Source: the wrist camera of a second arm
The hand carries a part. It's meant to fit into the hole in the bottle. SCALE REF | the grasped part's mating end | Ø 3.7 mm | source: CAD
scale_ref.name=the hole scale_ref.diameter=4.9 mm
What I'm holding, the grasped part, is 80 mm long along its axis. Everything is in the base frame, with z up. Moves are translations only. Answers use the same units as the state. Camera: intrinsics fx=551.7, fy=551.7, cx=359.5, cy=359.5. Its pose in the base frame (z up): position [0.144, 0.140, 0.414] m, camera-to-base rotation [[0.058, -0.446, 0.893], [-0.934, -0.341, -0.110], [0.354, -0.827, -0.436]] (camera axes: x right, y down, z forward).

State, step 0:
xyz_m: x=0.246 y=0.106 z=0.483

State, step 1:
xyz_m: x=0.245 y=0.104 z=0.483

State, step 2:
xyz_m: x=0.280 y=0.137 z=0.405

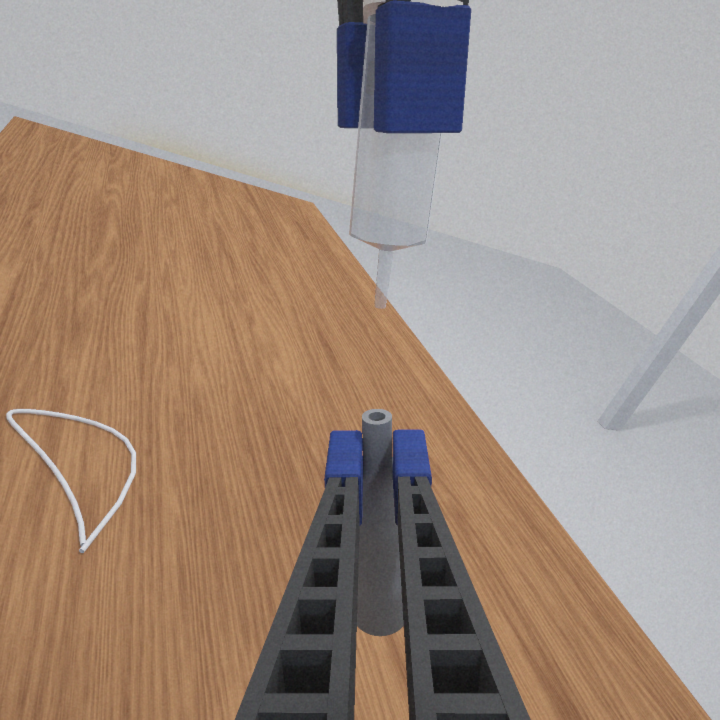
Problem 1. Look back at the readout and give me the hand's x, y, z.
x=0.280 y=0.137 z=0.405
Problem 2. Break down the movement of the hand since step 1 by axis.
x=0.035 y=0.033 z=-0.078
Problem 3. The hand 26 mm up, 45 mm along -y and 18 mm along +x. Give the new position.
x=0.298 y=0.092 z=0.431
